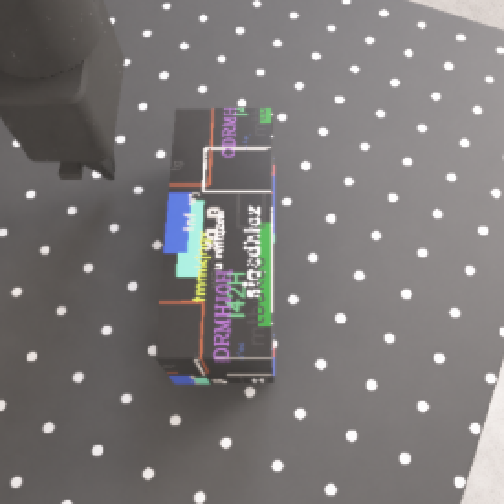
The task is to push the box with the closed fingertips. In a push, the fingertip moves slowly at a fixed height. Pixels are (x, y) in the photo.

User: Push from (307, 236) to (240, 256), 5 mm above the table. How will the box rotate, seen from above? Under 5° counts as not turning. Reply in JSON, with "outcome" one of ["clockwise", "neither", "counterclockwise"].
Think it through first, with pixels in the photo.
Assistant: In the photo, it goes mostly left.
The center of mass is at (224, 243). Projected to the push's height, it's at (228, 260).
The push's line passes through the center of mass.
Pushing left, through the center of mass, slides it with almost no turn.
Answer: {"outcome": "neither"}
